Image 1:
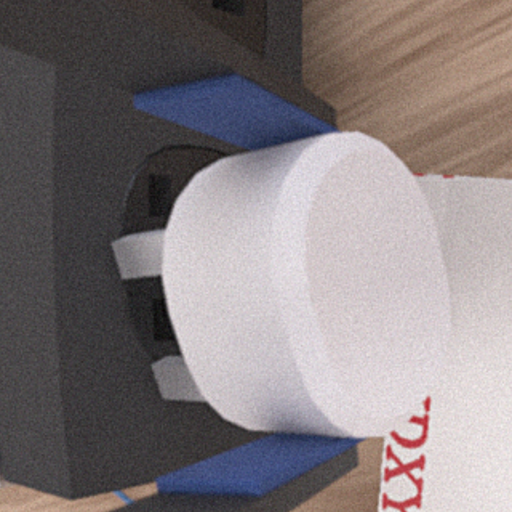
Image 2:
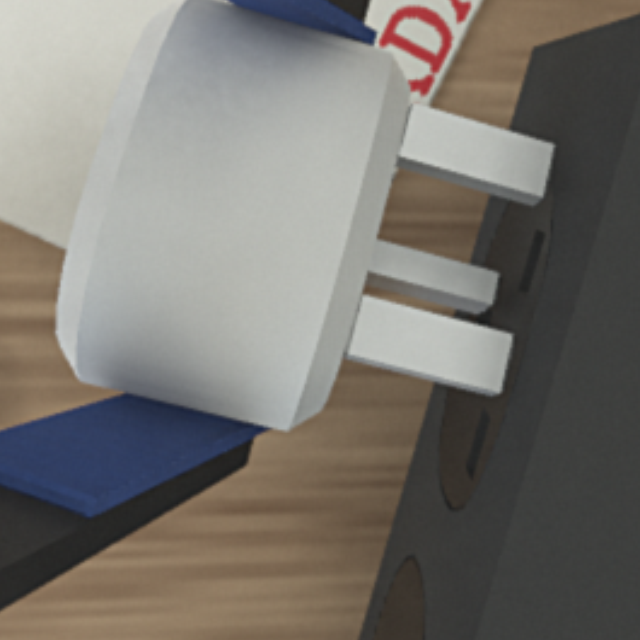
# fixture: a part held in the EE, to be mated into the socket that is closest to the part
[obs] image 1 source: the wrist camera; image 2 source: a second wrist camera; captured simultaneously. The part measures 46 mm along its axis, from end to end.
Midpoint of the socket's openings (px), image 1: (201, 257)
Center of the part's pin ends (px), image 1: (182, 298)
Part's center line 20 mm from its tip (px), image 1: (259, 292)
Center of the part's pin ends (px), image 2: (506, 284)
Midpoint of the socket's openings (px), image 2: (490, 337)
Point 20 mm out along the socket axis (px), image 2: (334, 295)
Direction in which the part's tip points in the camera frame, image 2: [0.95, 0.27, 0.16]
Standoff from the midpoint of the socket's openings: 1.4 mm
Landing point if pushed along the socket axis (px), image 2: (517, 287)
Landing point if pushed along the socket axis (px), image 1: (177, 299)

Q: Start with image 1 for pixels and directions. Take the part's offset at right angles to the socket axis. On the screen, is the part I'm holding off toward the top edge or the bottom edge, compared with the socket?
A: bottom

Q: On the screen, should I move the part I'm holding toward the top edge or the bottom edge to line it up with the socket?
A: top

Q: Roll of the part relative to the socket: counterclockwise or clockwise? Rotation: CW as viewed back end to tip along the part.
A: Counterclockwise

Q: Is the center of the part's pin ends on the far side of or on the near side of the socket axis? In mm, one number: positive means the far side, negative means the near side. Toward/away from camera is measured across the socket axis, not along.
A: -6.6
